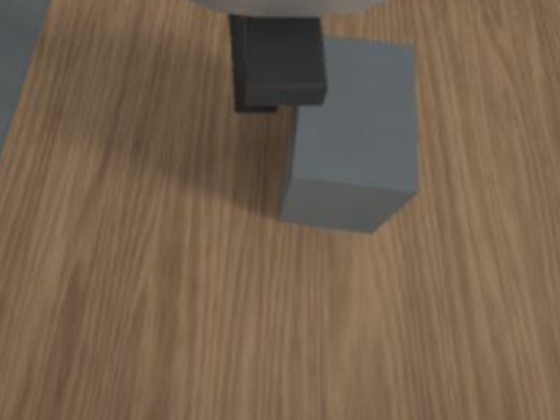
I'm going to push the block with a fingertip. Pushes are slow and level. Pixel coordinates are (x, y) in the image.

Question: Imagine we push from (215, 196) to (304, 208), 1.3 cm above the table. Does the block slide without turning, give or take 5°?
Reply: No.
